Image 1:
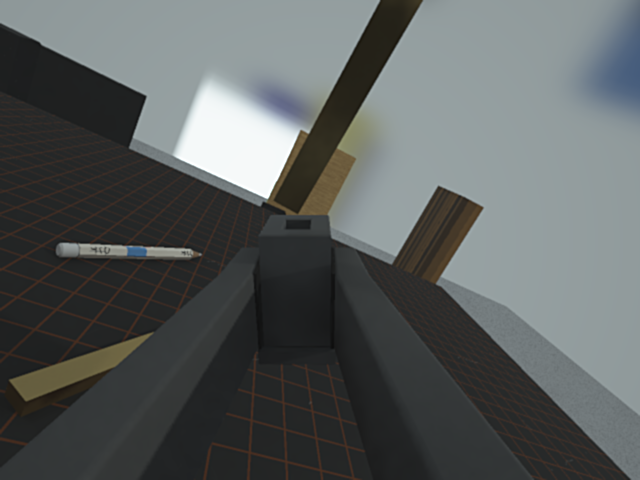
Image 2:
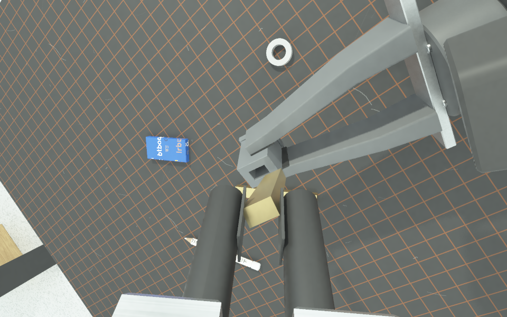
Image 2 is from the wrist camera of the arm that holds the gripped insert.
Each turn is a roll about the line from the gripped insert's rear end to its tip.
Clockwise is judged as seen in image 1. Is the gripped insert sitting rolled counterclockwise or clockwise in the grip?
counterclockwise
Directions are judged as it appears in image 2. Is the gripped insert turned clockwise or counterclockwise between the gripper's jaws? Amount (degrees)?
counterclockwise, 29°
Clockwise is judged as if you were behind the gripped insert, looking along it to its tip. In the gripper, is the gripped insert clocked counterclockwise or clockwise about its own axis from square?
counterclockwise
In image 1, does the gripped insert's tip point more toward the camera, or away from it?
away
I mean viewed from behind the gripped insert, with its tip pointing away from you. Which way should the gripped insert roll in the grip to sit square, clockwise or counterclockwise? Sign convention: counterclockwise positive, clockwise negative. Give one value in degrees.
-29
